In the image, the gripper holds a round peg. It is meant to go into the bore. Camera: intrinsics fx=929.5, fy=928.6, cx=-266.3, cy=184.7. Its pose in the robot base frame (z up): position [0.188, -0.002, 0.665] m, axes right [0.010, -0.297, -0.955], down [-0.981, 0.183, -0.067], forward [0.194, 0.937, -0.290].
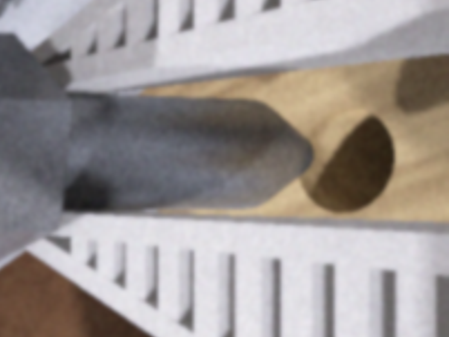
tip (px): [295, 154]
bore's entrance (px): [343, 160]
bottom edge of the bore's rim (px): [335, 213]
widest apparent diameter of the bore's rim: 107 px
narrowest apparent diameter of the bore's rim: 95 px
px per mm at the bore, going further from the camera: 5.6
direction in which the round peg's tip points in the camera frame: [0.96, 0.00, 0.29]
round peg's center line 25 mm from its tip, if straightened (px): [163, 141]
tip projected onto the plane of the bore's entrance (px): [356, 160]
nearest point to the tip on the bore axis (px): [283, 154]
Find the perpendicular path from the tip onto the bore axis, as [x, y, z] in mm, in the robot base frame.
[0.4, 2.1, 0.0]
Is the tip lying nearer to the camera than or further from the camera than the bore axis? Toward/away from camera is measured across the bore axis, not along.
nearer
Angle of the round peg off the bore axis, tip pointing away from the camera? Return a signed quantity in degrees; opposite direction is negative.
0
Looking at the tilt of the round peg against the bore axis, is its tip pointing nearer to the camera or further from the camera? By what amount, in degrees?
0 deg
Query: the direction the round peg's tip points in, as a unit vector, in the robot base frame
[0.07, -0.01, -1.00]
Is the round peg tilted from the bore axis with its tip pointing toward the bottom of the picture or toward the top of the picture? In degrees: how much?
up, 4 deg
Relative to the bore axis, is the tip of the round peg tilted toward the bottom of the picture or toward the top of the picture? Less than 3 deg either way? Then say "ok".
up
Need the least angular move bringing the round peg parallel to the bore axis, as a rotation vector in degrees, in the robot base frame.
[1, 4, 0]
